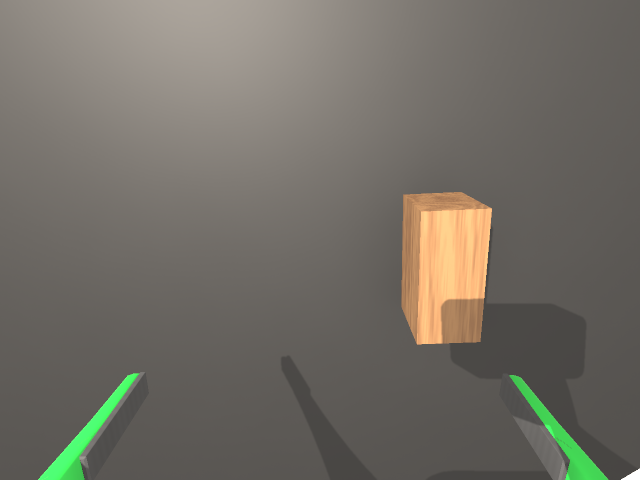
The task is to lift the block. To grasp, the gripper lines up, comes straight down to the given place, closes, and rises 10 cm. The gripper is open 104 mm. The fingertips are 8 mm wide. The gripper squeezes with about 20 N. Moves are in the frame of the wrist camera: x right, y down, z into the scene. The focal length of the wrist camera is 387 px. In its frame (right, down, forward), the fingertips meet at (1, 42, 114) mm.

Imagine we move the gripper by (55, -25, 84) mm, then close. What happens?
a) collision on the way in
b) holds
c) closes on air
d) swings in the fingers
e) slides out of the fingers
b

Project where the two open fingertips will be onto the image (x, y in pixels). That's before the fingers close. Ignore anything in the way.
(328, 273) and (532, 273)

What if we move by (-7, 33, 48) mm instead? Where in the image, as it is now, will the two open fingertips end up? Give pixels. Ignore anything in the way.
(181, 418) and (429, 419)

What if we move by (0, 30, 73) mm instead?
(214, 388) and (429, 389)
